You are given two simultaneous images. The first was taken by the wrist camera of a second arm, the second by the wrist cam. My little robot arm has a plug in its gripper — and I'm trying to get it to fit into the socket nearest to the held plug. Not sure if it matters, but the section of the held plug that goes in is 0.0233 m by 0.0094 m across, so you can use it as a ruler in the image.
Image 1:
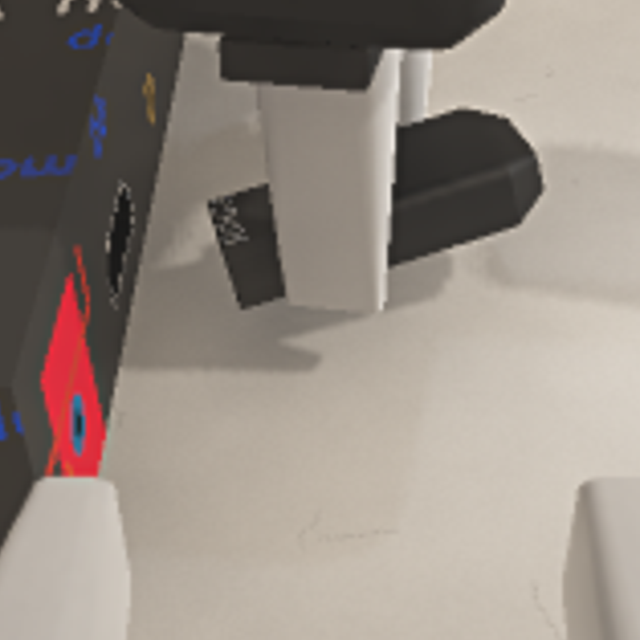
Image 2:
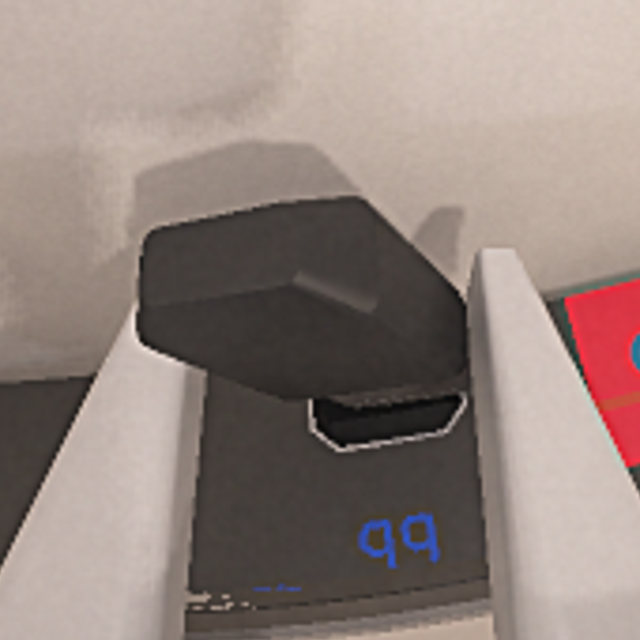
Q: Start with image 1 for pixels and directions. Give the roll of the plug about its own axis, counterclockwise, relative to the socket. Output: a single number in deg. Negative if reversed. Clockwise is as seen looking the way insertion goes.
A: -6.0
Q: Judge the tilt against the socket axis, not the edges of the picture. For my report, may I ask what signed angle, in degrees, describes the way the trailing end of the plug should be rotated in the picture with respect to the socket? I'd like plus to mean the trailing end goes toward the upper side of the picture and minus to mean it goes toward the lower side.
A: -13.6°
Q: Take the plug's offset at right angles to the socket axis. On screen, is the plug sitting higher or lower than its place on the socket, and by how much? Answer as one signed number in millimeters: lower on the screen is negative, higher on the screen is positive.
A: -3.1 mm
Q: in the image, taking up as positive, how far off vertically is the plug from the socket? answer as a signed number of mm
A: -3.1 mm
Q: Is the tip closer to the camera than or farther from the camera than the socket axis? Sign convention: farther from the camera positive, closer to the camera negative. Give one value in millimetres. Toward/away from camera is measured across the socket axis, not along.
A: -3.9
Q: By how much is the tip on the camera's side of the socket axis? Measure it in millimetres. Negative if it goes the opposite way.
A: 3.9
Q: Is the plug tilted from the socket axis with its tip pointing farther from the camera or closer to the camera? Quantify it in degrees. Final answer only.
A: closer, 8.5 deg
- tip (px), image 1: [221, 249]
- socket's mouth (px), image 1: [119, 237]
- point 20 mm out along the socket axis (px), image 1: [242, 228]
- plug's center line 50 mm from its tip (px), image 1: [517, 156]
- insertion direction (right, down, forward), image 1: [-1.00, 0.07, 0.05]
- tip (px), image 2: [408, 368]
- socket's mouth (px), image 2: [387, 411]
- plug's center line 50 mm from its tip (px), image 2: [222, 259]
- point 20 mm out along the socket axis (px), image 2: [370, 368]
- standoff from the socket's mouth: 16.9 mm
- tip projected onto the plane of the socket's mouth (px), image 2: [419, 404]
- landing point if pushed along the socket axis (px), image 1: [115, 256]
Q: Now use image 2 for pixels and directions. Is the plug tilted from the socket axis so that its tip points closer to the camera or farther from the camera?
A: farther
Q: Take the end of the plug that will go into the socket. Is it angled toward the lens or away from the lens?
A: Away from the lens
